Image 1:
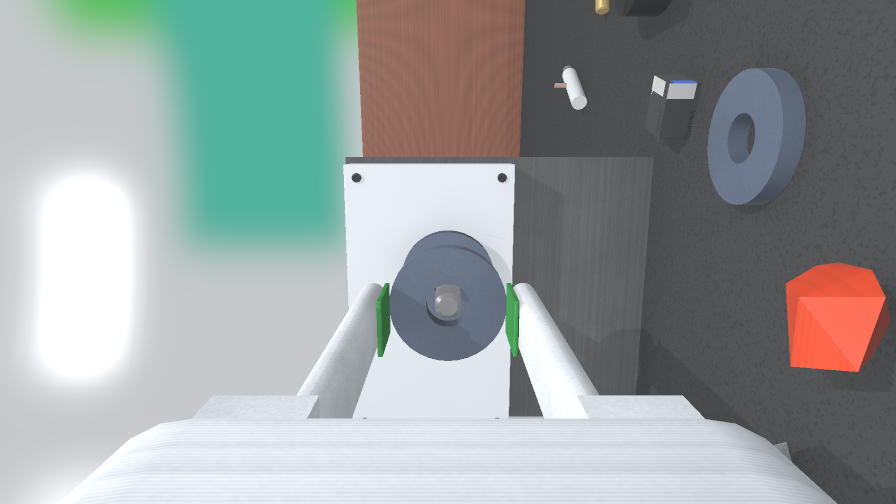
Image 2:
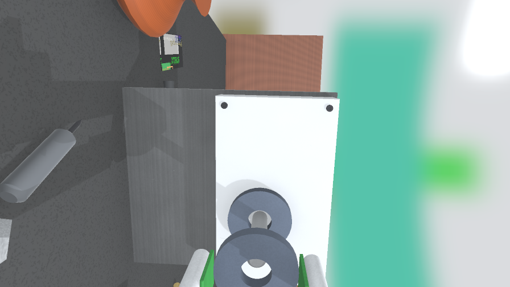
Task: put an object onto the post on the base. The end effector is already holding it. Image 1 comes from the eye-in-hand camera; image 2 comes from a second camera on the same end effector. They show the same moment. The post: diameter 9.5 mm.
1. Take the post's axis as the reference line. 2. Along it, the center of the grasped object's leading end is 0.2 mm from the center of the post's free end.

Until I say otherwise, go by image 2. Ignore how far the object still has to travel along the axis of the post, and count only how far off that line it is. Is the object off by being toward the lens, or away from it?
Away from the lens, 2 mm.

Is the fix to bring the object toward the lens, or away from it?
Toward the lens, 2 mm.

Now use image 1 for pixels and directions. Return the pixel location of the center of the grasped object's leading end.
[448, 300]

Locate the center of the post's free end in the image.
[448, 306]

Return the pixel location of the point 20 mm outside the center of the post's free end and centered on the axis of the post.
[448, 325]

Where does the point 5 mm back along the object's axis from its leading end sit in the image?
[448, 304]

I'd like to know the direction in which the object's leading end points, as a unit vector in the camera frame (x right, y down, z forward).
[0.00, -0.19, 0.98]

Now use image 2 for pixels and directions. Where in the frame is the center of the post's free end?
[256, 260]

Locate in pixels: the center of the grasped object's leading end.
[256, 265]

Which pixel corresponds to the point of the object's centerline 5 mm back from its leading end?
[255, 271]

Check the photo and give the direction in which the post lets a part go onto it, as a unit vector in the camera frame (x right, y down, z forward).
[0.05, -0.21, 0.98]

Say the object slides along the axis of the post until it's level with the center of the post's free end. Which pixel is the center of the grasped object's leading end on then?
[256, 264]

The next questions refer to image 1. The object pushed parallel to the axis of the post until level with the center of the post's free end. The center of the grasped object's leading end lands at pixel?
[448, 300]
